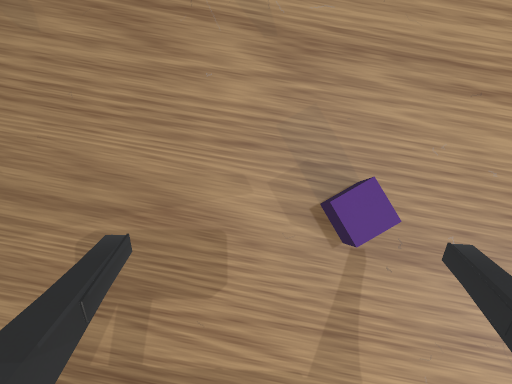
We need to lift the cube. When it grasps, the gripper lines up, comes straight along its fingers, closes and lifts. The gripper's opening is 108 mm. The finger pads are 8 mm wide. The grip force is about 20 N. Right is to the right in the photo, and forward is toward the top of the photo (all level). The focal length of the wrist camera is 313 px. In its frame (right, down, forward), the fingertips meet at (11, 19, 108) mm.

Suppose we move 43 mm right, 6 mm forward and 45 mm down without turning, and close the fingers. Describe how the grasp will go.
It's held firmly, and lifts cleanly.

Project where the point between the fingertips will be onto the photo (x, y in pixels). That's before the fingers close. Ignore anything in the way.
(366, 225)
